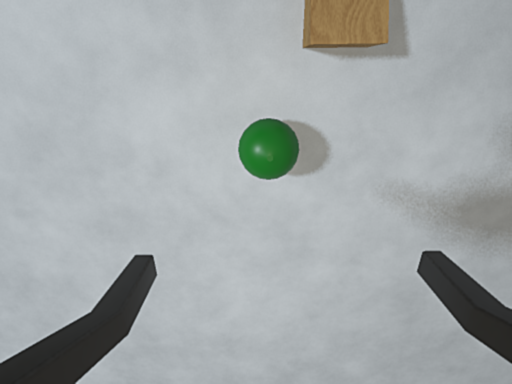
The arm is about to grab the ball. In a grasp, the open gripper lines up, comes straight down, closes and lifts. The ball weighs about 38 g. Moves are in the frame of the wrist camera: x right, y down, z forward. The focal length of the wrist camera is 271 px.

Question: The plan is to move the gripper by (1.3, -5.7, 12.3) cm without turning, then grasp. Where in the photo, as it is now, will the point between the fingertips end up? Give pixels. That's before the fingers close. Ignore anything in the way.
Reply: (286, 150)

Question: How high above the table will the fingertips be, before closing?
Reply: 3.3 cm

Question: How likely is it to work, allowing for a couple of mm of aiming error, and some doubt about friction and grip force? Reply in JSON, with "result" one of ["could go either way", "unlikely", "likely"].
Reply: {"result": "could go either way"}

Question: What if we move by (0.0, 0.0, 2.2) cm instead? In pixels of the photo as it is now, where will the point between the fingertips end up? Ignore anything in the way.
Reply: (280, 250)

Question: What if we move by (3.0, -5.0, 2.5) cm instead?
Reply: (349, 132)

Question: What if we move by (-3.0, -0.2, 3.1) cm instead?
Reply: (213, 241)

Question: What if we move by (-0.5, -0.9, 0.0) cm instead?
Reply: (272, 238)
